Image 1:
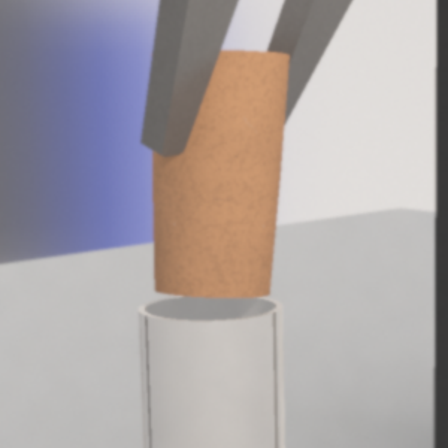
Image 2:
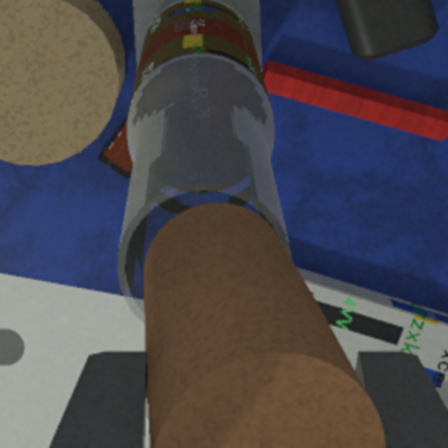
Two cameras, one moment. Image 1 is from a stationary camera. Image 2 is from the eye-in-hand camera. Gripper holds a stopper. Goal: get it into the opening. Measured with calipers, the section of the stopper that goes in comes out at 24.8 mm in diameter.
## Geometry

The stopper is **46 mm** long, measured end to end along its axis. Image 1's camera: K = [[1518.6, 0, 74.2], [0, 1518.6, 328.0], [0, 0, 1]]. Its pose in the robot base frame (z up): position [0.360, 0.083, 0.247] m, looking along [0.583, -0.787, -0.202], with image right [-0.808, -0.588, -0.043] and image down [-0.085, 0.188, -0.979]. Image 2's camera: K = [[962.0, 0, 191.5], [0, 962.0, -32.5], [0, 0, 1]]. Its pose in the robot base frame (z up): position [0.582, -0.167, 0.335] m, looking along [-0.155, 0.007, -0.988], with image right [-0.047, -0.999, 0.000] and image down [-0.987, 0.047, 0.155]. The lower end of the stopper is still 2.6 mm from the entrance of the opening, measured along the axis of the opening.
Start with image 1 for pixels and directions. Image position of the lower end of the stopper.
(211, 292)

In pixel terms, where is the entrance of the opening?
(210, 307)

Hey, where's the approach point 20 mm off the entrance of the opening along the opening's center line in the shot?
(207, 204)

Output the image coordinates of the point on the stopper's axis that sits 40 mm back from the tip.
(219, 84)

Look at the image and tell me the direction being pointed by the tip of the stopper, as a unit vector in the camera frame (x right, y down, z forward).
[-0.02, 0.99, 0.12]

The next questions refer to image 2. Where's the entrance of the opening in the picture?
(204, 266)

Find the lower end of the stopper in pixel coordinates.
(215, 270)

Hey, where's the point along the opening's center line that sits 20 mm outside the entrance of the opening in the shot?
(206, 332)

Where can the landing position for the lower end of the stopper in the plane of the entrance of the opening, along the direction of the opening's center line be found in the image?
(214, 263)

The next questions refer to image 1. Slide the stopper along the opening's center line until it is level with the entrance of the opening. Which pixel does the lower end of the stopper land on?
(212, 305)

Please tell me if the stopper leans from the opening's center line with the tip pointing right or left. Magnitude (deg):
left, 3°

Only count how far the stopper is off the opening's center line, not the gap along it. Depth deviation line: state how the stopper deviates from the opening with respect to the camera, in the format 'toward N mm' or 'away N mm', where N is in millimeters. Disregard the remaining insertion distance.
away 1.6 mm

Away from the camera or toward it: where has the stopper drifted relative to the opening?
Away from it

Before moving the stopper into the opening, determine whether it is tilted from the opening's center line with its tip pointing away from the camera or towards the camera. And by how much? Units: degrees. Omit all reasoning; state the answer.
towards, 5°

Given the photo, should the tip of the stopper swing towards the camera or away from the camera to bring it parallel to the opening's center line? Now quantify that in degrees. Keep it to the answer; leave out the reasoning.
away, 5°

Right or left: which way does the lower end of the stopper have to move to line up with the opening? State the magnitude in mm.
left, 0.4 mm

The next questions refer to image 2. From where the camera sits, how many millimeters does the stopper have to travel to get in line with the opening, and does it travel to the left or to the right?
1.6 mm, to the left

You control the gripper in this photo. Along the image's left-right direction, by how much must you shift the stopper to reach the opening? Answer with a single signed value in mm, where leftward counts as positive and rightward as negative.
+1.6 mm
